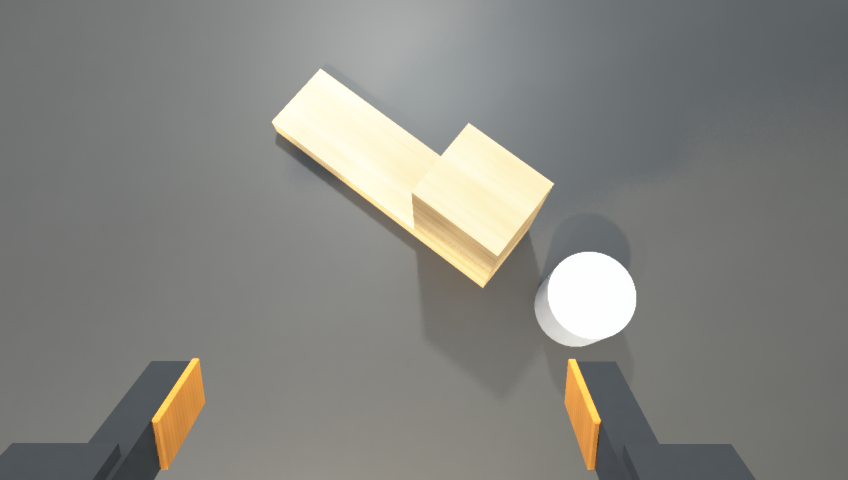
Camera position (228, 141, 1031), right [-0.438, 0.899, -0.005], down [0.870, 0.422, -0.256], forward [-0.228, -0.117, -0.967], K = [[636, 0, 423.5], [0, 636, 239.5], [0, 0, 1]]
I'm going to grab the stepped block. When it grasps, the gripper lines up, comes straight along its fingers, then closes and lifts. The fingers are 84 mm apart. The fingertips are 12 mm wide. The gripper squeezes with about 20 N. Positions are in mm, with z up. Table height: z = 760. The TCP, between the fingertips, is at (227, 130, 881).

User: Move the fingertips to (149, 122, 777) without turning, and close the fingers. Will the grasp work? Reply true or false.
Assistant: true
